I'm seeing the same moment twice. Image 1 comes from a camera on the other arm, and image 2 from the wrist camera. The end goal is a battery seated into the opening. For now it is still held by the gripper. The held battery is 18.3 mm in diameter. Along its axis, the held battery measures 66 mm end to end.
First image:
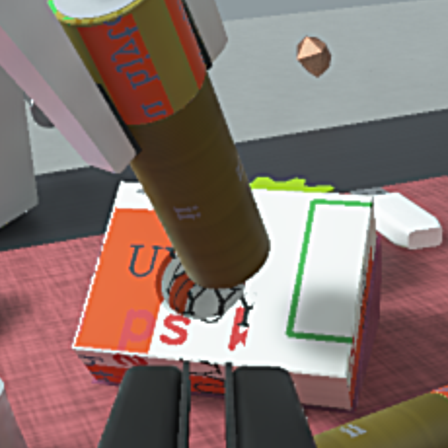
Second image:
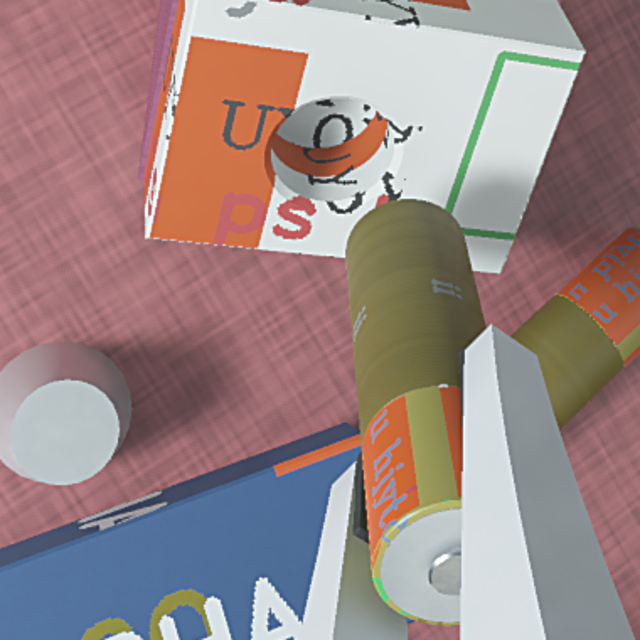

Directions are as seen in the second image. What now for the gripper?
Tilt the battery's rear end 3.6° to the right and 7.8° further from the camera, pivoting on its tip. Move the battery 7.1 mm to the left and 7.6 mm nearer to the camera. Then push it straight in.
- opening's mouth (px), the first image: x=203, y=278
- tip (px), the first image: x=227, y=253
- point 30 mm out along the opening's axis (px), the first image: x=171, y=200
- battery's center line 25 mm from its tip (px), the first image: x=189, y=169
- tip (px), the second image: x=405, y=249
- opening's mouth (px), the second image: x=334, y=155
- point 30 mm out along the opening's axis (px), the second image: x=362, y=275
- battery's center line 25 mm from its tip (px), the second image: x=421, y=347
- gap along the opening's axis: 17.8 mm
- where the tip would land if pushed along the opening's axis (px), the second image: x=386, y=181
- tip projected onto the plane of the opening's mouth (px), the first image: x=241, y=296

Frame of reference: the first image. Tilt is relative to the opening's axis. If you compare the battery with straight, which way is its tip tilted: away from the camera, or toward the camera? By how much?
Toward the camera, 8.0 degrees

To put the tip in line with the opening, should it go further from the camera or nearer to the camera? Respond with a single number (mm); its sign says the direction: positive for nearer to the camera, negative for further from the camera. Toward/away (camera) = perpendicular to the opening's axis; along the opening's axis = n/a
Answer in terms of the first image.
-8.0
